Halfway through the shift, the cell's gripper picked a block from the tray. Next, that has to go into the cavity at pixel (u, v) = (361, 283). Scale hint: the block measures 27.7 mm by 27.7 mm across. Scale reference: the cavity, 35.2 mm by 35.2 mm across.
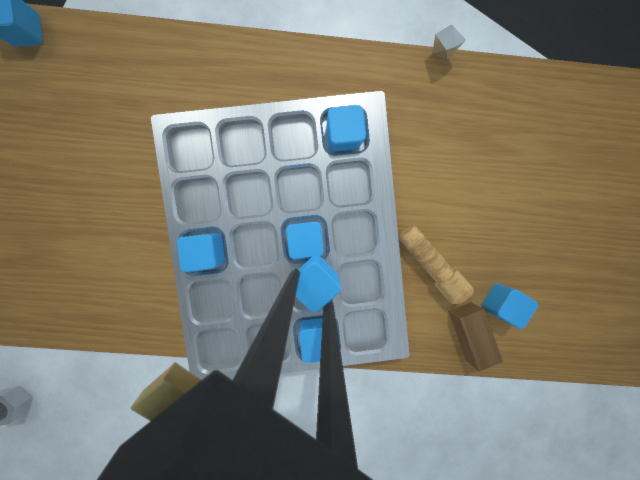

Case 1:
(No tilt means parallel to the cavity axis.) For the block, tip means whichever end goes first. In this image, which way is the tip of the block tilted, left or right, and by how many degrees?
Right, 4.5 degrees

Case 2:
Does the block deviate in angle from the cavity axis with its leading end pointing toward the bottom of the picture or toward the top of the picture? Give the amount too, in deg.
up, 6.5°

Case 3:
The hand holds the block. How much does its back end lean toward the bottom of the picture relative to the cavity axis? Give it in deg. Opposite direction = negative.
6.5

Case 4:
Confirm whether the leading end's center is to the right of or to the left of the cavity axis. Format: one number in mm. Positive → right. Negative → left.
-38.4

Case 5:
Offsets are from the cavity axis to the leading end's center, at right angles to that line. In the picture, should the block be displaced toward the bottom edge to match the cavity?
Yes

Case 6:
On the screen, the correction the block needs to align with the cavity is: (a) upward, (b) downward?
(b) downward
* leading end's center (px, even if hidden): [316, 277]
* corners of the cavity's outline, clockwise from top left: [338, 265], [379, 260], [383, 301], [342, 306]
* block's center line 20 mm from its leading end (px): [314, 287]
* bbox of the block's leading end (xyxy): [292, 253, 340, 300]
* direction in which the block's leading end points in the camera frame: [0.05, -0.17, 0.98]

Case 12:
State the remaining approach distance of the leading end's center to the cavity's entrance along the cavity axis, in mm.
Hard to tell from this far: roughly 12 to 35 mm. A closer look would help.
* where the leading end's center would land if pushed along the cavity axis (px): [315, 271]
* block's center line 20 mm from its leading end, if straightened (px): [316, 283]
